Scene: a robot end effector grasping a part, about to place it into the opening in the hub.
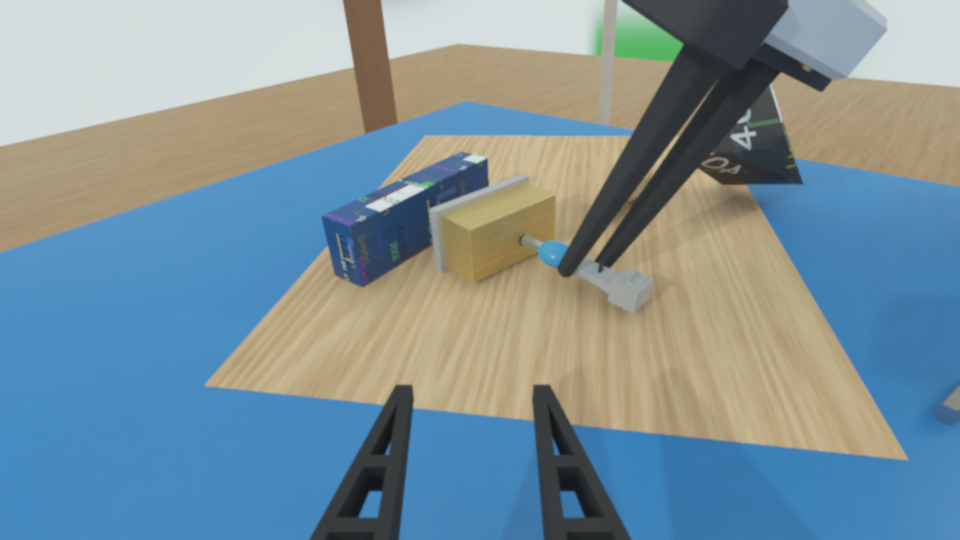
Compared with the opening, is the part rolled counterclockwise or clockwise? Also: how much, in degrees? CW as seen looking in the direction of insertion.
Hard to tell from this view: probably between 20 degrees clockwise and 16 degrees counterclockwise. I'd look again from closer, or from another side.

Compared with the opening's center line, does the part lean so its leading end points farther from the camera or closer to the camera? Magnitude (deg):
Closer, 9 degrees

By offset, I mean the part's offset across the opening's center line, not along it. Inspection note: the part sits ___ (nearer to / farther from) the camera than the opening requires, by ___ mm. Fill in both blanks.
Nearer to, 2 mm

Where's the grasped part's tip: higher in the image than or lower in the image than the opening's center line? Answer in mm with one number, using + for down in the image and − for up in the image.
-1

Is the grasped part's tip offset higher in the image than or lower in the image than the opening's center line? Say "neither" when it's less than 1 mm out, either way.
neither

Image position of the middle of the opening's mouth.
[523, 240]

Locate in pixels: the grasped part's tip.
[523, 239]

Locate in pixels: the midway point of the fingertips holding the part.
[578, 274]

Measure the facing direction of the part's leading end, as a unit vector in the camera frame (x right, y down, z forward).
[-0.73, -0.40, 0.55]

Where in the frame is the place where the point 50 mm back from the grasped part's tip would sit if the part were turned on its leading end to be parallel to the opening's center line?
[598, 275]

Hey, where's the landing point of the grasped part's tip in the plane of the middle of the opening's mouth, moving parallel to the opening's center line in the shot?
[521, 238]
